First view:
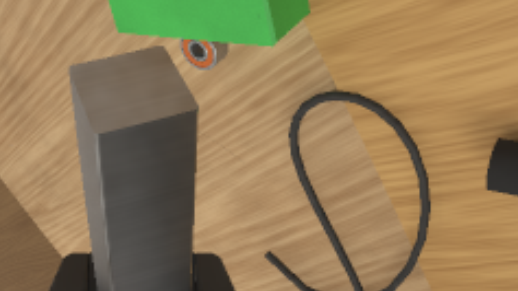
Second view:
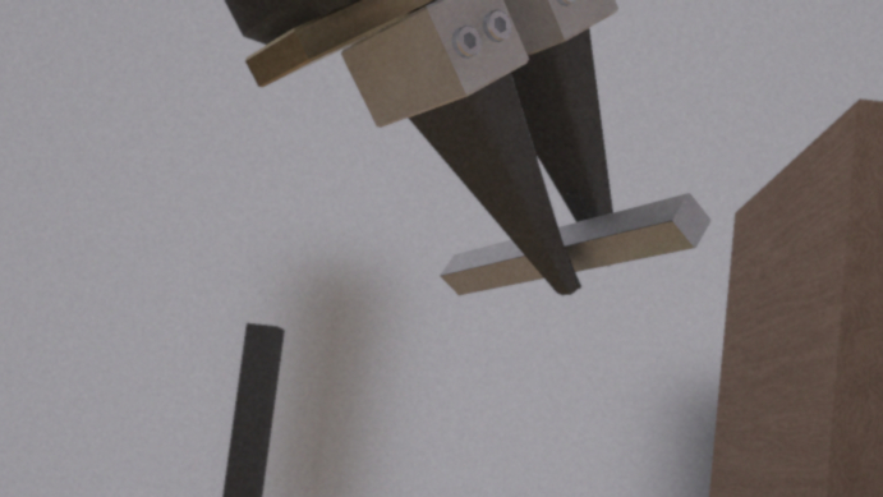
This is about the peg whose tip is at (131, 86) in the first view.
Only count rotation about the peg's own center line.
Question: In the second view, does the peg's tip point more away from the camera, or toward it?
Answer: Toward

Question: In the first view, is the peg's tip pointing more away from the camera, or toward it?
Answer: Toward

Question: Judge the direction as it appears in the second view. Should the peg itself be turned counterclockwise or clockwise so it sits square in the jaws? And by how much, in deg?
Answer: Clockwise, 19°

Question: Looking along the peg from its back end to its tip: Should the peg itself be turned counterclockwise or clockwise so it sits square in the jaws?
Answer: Counterclockwise
